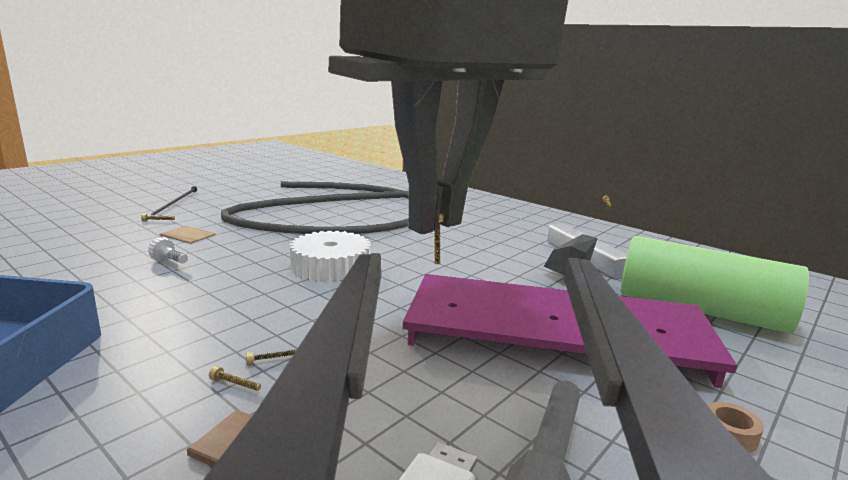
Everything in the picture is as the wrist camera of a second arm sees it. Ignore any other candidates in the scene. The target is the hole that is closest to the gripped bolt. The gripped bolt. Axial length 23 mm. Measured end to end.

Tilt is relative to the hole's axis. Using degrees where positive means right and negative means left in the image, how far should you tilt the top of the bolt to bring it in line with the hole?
3.5°
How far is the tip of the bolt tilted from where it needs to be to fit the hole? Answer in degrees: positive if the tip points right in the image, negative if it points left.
+3.5°
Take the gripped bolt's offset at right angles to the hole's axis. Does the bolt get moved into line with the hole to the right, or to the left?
right
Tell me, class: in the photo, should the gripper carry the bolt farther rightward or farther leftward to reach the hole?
It should carry it farther rightward.
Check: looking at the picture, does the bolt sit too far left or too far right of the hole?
Too far left
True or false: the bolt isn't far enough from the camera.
True
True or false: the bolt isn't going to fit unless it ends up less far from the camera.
False
